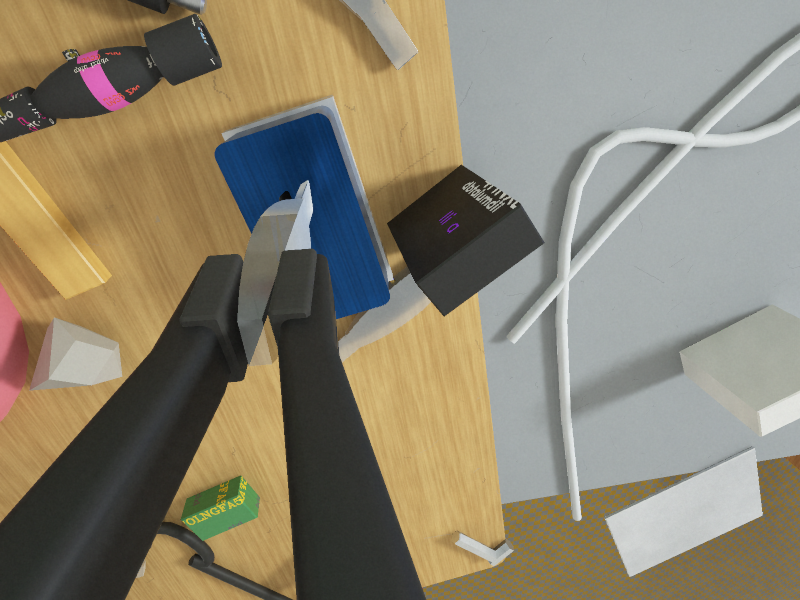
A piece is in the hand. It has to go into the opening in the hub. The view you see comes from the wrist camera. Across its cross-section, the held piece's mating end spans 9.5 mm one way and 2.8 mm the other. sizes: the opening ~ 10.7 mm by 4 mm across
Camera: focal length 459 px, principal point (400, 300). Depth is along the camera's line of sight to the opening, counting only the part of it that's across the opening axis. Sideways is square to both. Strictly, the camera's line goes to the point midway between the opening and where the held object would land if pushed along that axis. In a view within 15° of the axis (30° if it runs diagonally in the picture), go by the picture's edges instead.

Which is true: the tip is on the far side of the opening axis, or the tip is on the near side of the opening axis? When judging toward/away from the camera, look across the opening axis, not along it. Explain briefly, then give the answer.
Tip at (306, 195), opening at (289, 207)
Gap along the axis ≈ 6.2 mm
Pushed straight in, it lands at (308, 190)
Its miss has a component of 23.9 px to the near side
Scale that way ≈ 3.01 px/mm
Offset = 23.9 / 3.01 = 7.9 mm
Answer: near side
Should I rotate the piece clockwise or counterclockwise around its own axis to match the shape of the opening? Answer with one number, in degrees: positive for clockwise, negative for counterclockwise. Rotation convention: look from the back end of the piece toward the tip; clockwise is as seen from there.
-13
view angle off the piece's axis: 17°
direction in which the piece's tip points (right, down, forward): [-0.08, -0.48, 0.87]
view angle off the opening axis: 19°
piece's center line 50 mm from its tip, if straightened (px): (283, 262)
